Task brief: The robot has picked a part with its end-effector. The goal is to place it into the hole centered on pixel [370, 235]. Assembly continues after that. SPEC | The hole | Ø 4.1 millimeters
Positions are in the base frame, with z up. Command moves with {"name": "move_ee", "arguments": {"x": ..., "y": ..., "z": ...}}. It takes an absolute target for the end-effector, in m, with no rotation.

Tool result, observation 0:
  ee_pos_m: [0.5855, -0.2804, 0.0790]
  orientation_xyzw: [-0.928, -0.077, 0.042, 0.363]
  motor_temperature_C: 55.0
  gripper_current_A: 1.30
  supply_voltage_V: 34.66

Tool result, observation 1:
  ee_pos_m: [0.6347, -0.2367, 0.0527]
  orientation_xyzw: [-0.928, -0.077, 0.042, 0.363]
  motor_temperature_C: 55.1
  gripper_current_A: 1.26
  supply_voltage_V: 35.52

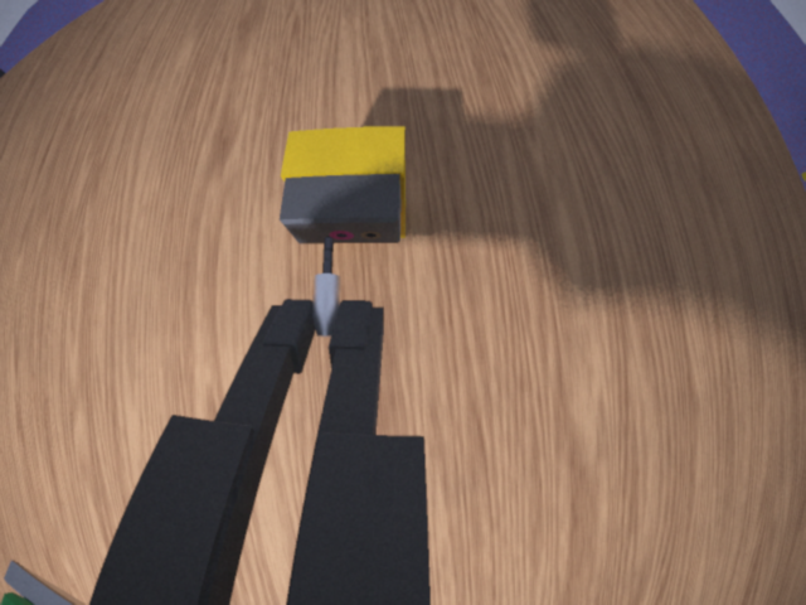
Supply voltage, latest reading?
35.52 V
